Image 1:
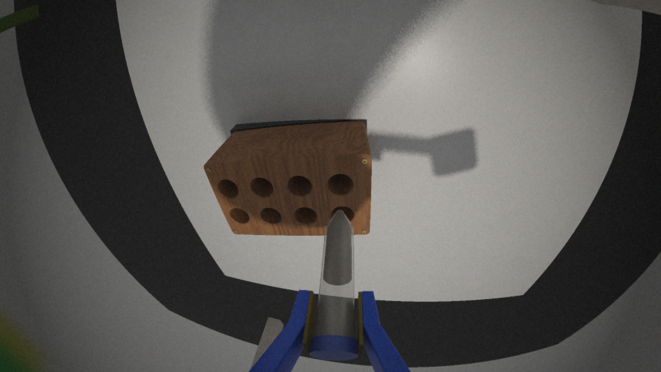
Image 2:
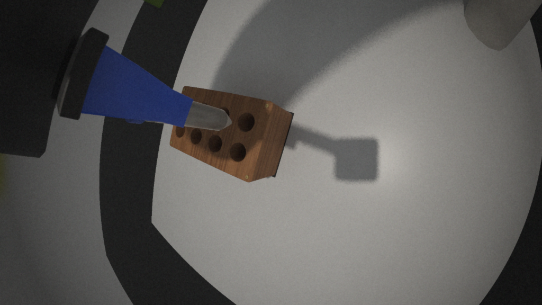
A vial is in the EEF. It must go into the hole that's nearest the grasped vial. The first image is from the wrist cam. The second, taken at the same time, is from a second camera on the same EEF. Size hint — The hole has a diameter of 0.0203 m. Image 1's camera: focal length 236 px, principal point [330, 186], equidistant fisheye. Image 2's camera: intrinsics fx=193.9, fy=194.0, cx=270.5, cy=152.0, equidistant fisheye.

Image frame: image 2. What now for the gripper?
Move the vial 3.9 mm up in the image. Then slide it straight in.
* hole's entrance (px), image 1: [340, 185]
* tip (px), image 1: [339, 212]
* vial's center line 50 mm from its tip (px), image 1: [337, 272]
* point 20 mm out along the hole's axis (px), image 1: [339, 201]
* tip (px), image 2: [229, 122]
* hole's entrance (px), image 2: [245, 122]
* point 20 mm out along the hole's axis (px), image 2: [234, 119]
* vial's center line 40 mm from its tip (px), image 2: [199, 115]
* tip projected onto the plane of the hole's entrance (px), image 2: [244, 125]
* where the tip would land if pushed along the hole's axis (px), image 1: [340, 189]
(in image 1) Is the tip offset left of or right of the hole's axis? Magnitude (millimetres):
right, 0.4 mm
